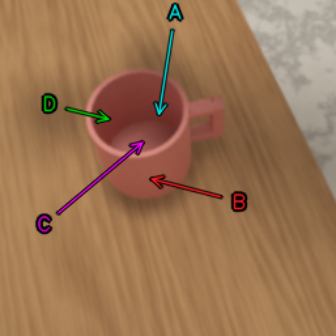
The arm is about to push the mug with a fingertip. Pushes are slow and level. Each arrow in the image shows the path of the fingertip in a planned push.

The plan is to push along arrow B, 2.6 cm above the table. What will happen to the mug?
It slides, and turns clockwise by about 40° (seen from above).

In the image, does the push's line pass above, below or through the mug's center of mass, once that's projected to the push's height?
Below it

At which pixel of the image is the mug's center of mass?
[151, 137]

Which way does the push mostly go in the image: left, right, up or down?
left

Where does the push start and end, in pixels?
From [221, 197] to [152, 179]
